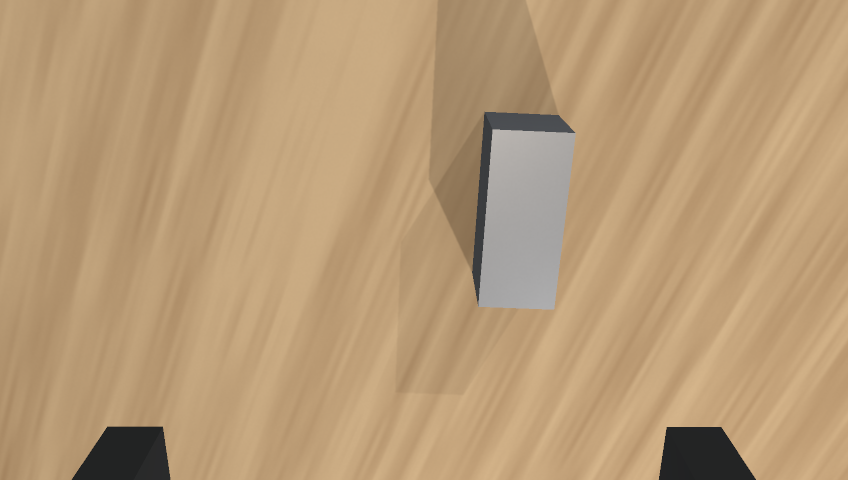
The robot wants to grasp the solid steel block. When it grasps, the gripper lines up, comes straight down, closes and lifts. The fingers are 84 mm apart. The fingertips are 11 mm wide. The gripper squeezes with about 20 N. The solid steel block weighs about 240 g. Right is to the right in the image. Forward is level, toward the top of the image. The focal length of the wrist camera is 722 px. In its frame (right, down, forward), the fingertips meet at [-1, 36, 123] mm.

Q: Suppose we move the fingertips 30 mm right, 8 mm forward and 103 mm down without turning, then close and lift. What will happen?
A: It's held firmly, and lifts cleanly.
